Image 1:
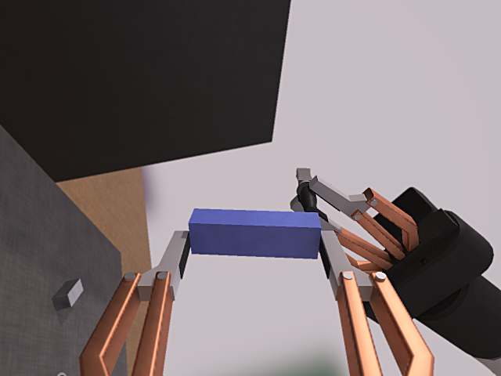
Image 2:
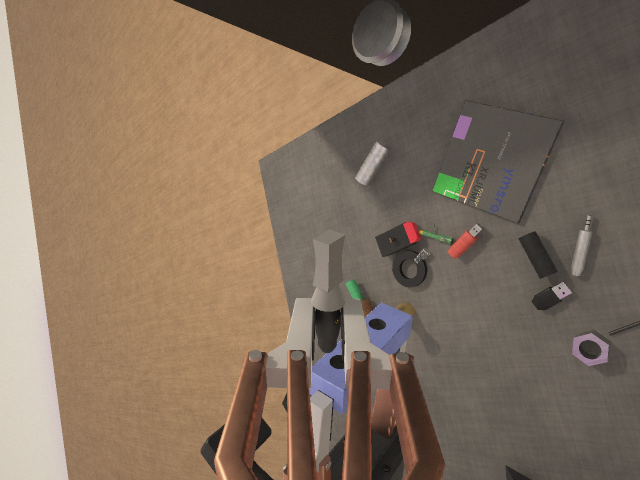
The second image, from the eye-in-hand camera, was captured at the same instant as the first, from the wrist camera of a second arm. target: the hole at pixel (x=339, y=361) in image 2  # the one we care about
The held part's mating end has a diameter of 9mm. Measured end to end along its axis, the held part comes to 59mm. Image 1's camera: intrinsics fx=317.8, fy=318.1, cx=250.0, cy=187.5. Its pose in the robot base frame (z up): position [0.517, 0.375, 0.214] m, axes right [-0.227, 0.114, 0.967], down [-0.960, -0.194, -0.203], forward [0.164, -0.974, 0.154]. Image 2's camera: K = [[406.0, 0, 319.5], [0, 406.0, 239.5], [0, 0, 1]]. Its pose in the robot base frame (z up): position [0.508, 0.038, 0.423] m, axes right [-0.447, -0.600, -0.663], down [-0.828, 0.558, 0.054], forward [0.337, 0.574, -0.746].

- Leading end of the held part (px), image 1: (310, 210)
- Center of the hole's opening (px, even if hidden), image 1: (291, 224)
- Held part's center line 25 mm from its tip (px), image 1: (307, 192)
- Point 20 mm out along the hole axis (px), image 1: (290, 207)
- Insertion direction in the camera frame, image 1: [-0.06, 0.47, -0.88]
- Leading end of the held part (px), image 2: (327, 348)
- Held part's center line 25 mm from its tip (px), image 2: (328, 305)
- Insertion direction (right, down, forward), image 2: [-0.01, 0.89, 0.46]
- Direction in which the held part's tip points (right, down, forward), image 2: [-0.01, 0.89, 0.46]
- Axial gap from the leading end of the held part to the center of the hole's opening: 19.4 mm
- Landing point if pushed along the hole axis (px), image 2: (326, 379)
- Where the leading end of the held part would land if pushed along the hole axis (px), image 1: (313, 227)
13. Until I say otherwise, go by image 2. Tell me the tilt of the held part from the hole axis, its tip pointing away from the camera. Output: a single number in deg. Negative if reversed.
0
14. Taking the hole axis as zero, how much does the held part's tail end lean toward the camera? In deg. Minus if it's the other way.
0
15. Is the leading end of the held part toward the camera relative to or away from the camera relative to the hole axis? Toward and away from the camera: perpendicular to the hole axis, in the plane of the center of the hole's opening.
Toward
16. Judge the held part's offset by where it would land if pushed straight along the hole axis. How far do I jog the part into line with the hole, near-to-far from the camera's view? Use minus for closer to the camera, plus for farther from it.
+12.0 mm
